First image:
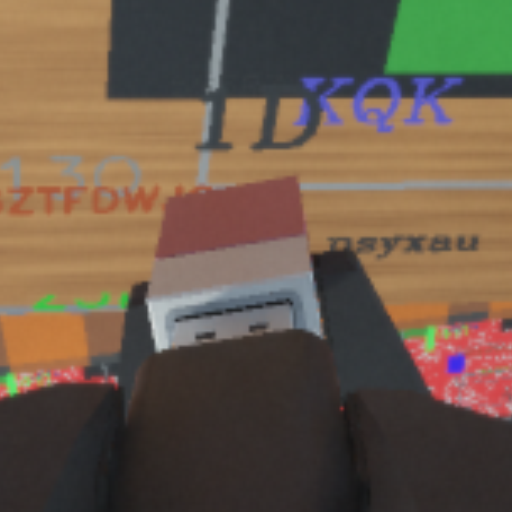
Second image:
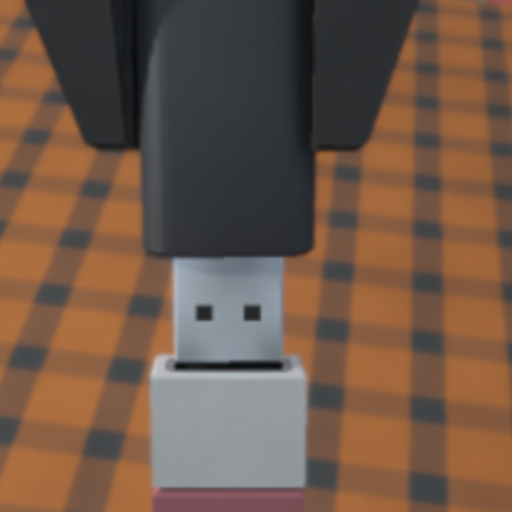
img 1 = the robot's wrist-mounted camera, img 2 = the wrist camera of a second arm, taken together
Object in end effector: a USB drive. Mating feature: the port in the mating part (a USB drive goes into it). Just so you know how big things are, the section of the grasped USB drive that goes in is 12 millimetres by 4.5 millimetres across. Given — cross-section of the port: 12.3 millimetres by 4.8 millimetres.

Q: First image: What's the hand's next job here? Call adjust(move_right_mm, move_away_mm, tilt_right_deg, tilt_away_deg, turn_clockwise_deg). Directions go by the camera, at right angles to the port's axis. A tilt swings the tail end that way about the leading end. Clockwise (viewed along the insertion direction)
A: adjust(0.0, 0.0, 0, 0, 0)
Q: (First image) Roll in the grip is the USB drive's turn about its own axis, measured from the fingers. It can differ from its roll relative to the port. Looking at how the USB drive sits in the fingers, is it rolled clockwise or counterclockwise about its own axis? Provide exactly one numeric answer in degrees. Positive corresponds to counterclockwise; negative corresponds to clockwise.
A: +11
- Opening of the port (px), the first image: [236, 329]
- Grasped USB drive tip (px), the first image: [236, 332]
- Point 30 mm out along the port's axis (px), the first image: [233, 460]
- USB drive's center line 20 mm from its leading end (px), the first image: [234, 413]
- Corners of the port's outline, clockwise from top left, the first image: [173, 317], [291, 298], [299, 342], [181, 361]
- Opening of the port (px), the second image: [228, 364]
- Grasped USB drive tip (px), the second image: [228, 358]
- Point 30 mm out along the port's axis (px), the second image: [228, 90]
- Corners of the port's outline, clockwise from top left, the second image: [175, 359], [281, 359], [283, 369], [173, 369]
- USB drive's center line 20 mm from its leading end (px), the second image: [228, 179]
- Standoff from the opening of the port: 0.08 cm
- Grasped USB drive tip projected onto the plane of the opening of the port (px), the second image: [228, 364]
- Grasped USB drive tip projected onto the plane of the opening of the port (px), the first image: [236, 329]
